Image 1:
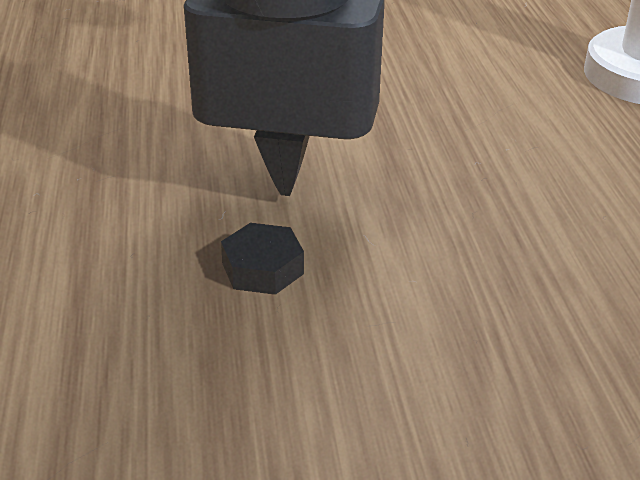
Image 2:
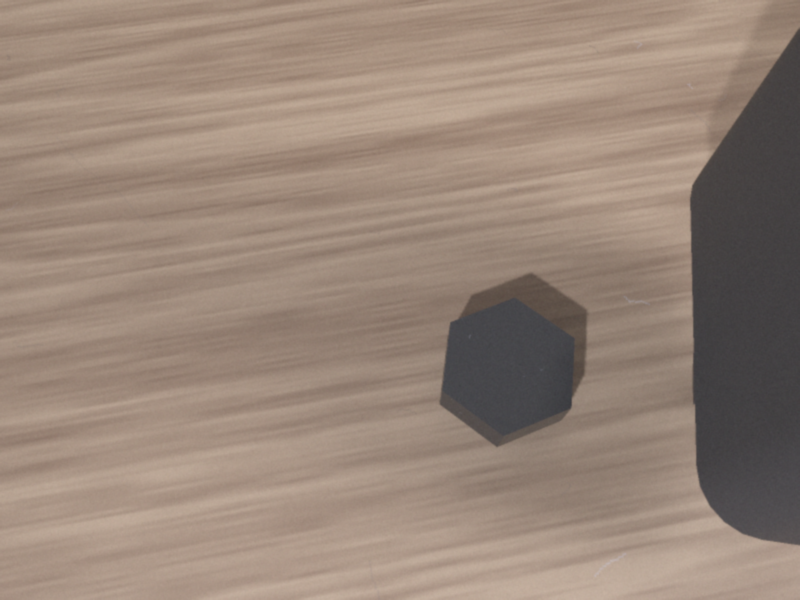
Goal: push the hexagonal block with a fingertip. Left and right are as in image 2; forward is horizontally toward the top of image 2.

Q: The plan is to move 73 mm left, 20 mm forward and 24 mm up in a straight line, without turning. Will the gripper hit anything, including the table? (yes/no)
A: no
